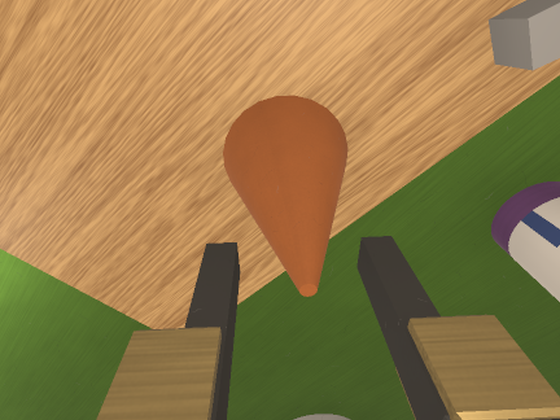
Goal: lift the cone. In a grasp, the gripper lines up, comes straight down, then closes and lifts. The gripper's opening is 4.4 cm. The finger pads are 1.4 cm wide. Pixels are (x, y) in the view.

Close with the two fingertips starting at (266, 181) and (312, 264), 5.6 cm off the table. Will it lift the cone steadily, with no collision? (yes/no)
yes
